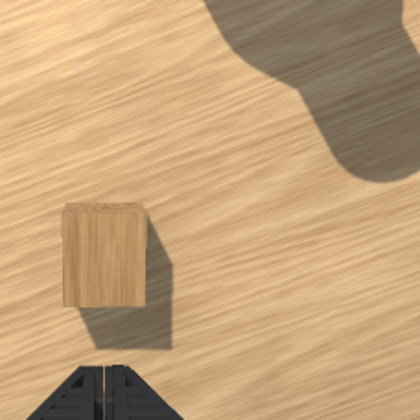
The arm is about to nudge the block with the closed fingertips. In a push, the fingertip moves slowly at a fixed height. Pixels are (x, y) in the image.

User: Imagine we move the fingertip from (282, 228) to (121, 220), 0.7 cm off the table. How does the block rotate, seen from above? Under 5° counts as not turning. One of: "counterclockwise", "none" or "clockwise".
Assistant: counterclockwise

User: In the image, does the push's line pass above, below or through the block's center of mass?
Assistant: Above it

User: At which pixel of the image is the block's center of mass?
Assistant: (104, 252)

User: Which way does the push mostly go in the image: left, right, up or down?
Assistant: left
